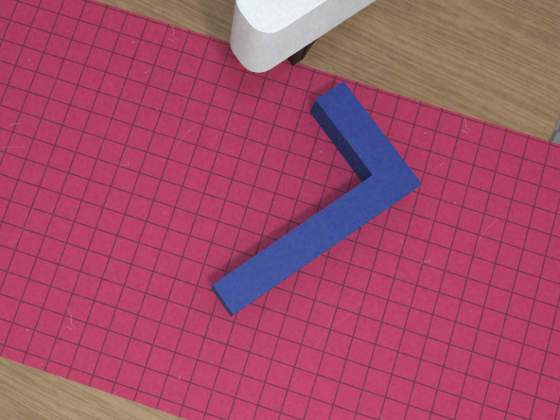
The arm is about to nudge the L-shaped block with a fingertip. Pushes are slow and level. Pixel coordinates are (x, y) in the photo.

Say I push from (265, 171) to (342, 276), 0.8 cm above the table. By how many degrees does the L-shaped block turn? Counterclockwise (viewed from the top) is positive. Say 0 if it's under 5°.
25
